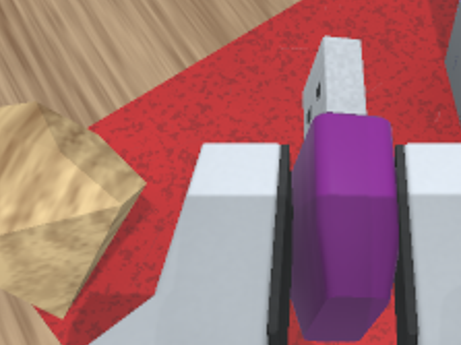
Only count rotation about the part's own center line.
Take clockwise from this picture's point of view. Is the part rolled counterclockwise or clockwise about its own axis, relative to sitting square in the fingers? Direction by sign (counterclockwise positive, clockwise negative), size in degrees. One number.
-14
